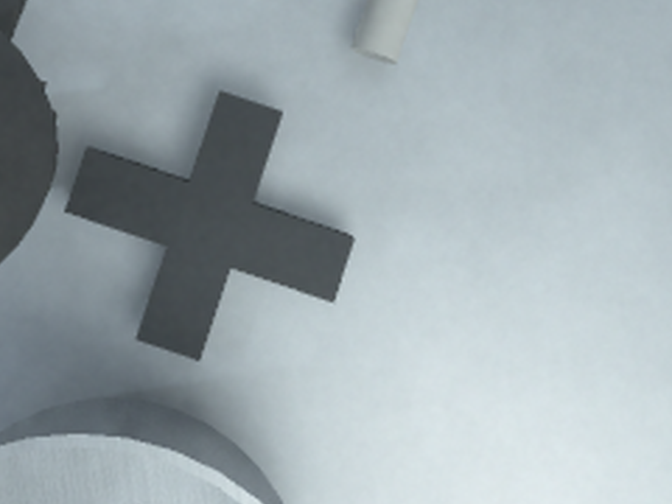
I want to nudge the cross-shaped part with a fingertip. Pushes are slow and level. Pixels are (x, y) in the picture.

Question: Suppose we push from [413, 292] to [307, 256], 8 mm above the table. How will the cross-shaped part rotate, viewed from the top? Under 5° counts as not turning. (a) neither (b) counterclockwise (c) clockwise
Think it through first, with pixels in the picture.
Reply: In the picture, it goes mostly left.
The center of mass is at [210, 223].
The push's line passes through the center of mass.
Pushing left, through the center of mass, slides it with almost no turn.
Answer: a
